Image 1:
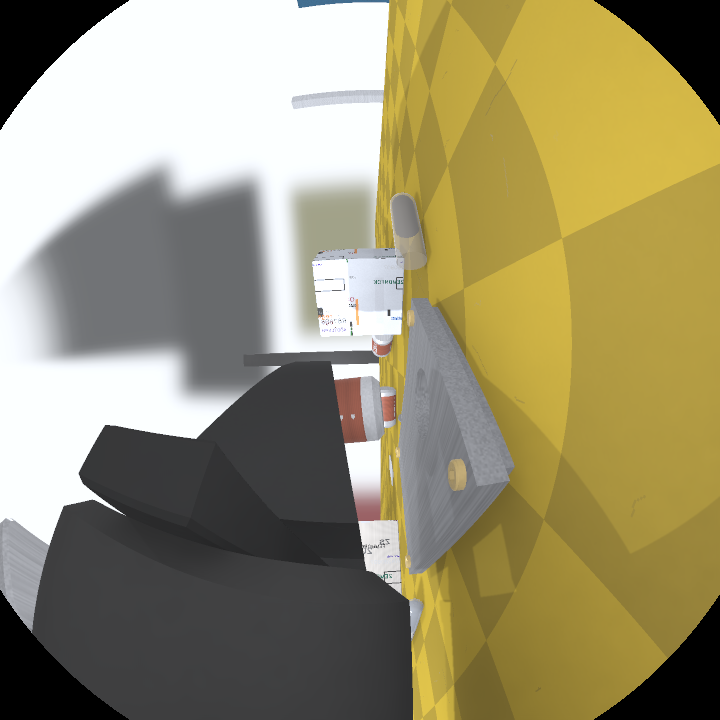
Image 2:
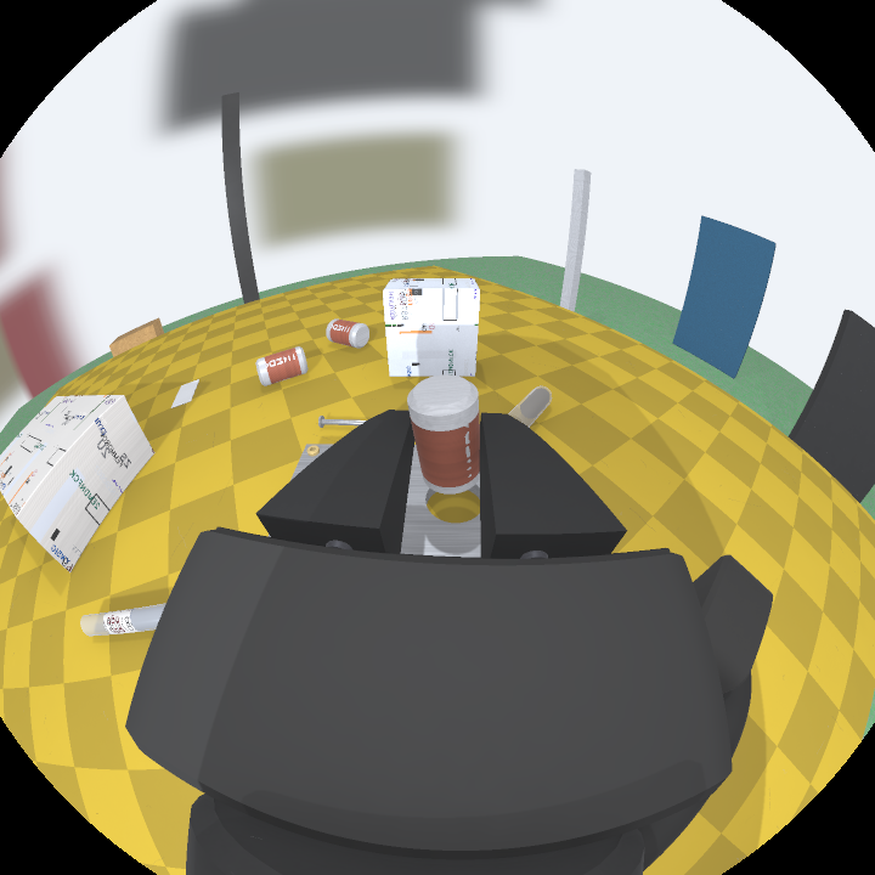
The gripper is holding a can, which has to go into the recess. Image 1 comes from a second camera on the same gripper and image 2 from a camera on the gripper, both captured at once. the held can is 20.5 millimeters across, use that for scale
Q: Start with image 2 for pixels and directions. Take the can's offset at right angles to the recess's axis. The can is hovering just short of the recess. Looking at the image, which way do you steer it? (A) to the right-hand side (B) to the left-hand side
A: A
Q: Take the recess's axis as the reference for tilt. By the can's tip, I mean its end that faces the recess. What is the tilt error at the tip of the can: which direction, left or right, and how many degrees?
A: Right, 6°
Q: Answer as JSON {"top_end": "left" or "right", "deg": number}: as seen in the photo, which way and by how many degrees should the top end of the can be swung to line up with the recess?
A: {"top_end": "right", "deg": 6}
